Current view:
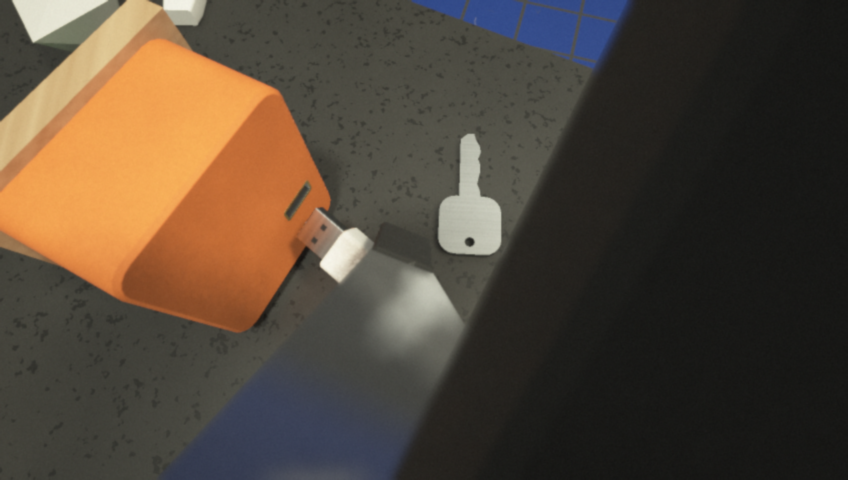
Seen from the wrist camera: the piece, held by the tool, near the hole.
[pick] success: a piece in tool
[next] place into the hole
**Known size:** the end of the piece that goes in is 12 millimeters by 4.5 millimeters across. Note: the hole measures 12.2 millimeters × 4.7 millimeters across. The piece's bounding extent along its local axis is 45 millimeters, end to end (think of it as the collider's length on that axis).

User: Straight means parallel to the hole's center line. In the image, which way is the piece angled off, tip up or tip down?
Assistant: Tip up

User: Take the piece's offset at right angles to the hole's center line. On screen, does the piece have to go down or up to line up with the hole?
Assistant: Up

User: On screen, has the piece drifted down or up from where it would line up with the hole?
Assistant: Down

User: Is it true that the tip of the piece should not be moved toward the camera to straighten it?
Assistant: Yes

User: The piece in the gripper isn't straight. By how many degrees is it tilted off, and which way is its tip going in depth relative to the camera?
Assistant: 6°, tip toward the camera
